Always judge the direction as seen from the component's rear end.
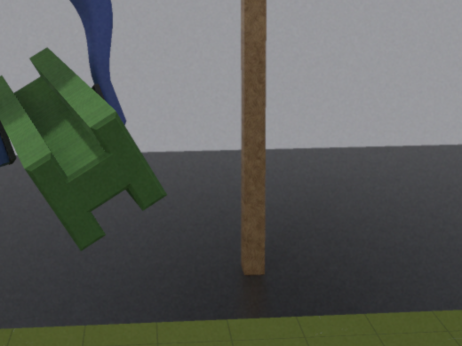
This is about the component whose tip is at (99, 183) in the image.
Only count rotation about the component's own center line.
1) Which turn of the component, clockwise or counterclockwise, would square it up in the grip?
counterclockwise
